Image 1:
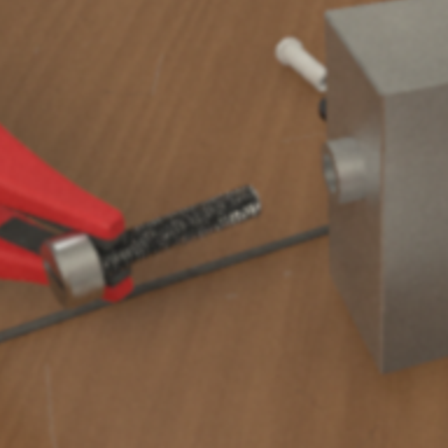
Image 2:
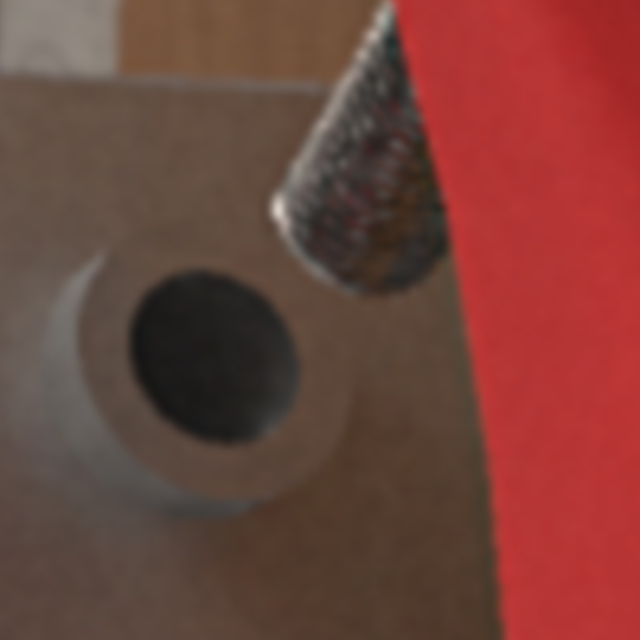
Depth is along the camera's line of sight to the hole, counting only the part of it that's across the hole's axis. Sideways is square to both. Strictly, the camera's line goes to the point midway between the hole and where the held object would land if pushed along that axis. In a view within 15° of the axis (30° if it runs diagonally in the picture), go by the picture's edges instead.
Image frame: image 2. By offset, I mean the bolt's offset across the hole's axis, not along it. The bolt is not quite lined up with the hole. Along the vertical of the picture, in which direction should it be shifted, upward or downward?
Downward
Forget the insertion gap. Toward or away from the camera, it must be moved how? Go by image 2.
Toward the camera
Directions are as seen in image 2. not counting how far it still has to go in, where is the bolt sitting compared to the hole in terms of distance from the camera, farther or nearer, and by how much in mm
farther, 2.3 mm
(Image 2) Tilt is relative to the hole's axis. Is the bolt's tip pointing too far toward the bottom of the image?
Yes
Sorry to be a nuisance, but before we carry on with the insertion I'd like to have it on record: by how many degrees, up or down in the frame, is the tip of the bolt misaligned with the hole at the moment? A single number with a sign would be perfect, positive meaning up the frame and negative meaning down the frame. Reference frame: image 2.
-12.7°
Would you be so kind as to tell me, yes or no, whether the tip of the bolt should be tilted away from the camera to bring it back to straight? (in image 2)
Yes
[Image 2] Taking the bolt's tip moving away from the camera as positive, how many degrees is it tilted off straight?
-7.1°
